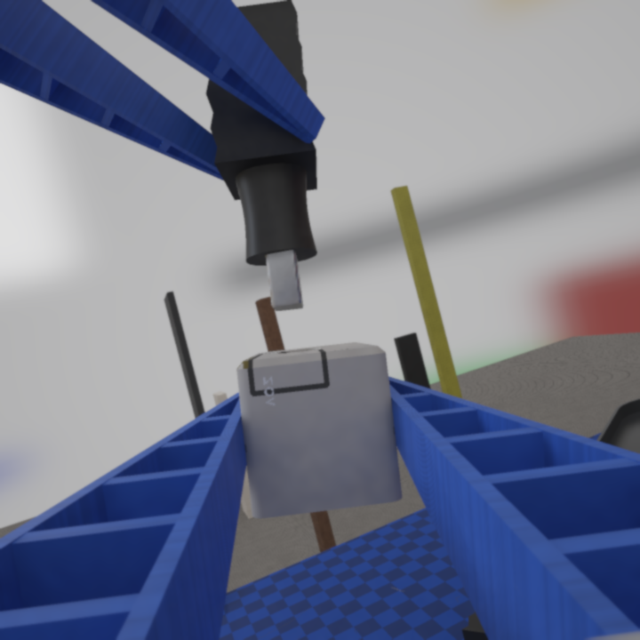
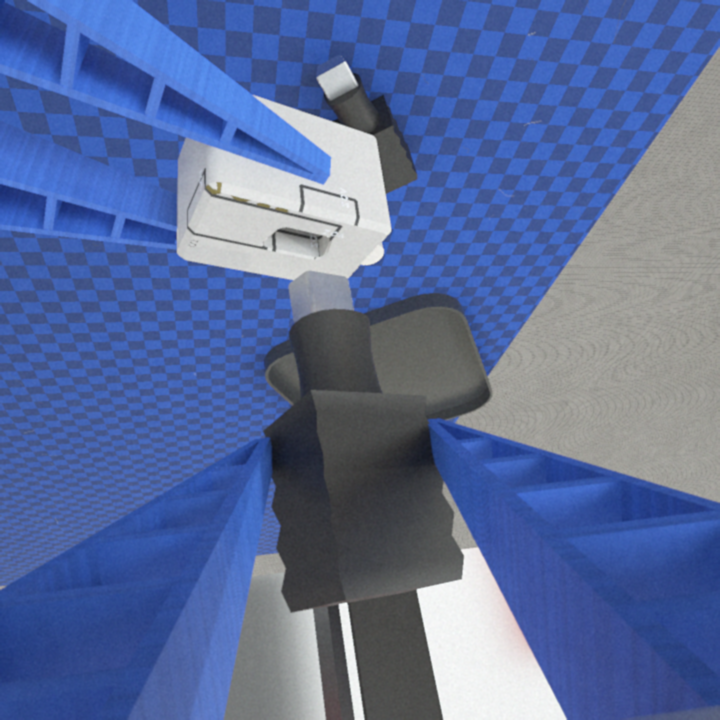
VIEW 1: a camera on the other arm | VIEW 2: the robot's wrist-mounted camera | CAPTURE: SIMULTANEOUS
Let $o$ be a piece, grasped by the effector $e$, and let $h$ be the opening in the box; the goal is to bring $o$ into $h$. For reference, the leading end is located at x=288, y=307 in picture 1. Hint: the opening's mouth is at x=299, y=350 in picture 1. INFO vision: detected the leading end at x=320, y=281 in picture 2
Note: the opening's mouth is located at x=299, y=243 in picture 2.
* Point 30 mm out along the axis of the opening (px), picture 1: x=287, y=237
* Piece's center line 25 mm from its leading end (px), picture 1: x=276, y=218
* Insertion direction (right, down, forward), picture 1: [0.11, 0.99, -0.02]
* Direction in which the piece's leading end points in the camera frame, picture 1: [0.13, 0.99, -0.07]
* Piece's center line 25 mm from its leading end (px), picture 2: x=336, y=368
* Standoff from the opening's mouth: 12 mm
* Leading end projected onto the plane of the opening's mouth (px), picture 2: x=316, y=243
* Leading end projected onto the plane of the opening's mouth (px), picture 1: x=293, y=350

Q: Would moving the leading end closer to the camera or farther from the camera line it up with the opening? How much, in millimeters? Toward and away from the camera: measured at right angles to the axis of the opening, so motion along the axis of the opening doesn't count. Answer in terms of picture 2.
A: 1 mm closer

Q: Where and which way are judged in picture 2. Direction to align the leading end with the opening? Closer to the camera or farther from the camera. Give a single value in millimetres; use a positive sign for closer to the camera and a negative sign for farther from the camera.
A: 1

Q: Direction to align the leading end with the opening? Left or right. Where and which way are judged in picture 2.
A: Left

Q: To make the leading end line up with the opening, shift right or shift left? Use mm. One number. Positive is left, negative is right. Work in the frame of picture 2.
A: 5

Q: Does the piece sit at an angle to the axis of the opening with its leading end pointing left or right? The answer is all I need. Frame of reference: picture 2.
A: Left

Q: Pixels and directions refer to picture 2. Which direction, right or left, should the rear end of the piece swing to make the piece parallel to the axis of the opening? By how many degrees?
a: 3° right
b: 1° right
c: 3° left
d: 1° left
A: c

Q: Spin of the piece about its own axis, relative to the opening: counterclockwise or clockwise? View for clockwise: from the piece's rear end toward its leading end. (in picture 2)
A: Clockwise

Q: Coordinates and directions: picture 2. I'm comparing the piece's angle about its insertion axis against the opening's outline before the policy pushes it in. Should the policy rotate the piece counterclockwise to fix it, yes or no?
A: Yes.

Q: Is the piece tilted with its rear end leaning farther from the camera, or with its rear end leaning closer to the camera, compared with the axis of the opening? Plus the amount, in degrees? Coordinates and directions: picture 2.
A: 0°

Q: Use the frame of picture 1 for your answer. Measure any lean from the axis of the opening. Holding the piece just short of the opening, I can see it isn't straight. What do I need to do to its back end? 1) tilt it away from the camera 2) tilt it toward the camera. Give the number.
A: 2

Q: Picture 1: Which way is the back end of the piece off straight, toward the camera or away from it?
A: Away from the camera, by 3°.
